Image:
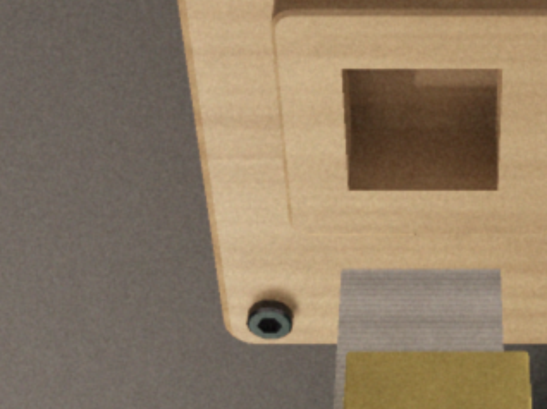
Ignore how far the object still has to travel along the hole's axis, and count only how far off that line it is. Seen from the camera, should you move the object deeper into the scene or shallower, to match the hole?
Deeper
